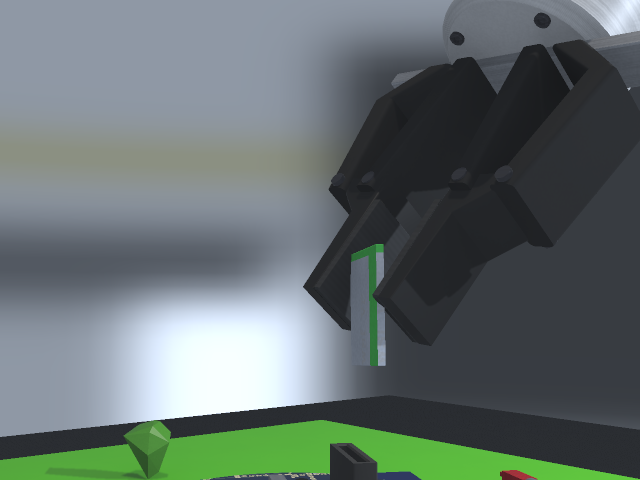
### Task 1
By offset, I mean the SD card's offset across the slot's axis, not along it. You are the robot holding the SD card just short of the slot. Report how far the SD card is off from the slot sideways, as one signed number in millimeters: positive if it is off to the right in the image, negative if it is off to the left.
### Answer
+4.1 mm
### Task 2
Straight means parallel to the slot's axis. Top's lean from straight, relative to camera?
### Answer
4° away from the camera.
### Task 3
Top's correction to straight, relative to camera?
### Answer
4° toward the camera.
